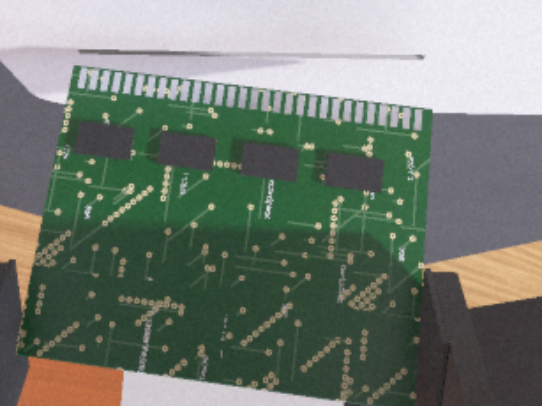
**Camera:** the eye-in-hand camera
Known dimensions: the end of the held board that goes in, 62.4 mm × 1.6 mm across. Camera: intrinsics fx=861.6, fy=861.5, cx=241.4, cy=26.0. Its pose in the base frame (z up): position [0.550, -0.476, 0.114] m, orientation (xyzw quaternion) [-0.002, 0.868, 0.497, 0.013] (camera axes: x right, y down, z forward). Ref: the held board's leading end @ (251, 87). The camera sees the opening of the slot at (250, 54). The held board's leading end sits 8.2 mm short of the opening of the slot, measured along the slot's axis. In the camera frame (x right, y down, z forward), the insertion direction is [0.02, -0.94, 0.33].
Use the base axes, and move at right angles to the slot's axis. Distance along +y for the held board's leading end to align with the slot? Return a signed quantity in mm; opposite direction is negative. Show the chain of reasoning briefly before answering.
Move right ≈ -0.2 mm, along [-1.00, 0.01, 0.00]
Move farther from the camera ≈ 7.0 mm, along [0.01, 0.98, -0.19]
y: -0.2 × 0.01 + 7.0 × 0.98 = 6.9 mm
Answer: 6.9
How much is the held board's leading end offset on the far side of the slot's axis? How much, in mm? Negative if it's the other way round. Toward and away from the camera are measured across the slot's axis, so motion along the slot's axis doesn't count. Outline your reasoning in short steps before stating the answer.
Leading end at (251, 87), slot at (250, 54)
Gap along the axis ≈ 8.2 mm
Pushed straight in, it lands at (252, 42)
Its miss has a component of 12.0 px closer to the camera
Scale that way ≈ 1.71 px/mm
Offset = 12.0 / 1.71 = 7.0 mm
Answer: -7.0
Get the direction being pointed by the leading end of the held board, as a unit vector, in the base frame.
[-0.11, -0.19, -0.98]
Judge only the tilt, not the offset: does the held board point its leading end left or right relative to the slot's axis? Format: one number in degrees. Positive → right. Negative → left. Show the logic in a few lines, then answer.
Leading end at (251, 87)
30 mm back along its center line: (227, 265)
If it were straight, that would be at (247, 267)
The difference has a component of 20.2 px left
At about 6.19 px/mm, that's 20.2 / 6.19 = 3.3 mm
Its back end leans asin(3.3 / 30) = 6° that way, so its leading end points right
Answer: 6
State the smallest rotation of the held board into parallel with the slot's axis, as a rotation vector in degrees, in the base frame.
[0, -6, 1]
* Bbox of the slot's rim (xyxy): [76, 49, 425, 59]
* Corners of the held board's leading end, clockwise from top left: (79, 65), (426, 108), (424, 110), (81, 68)
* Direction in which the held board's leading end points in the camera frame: [0.13, -0.93, 0.33]
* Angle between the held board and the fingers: 46 degrees
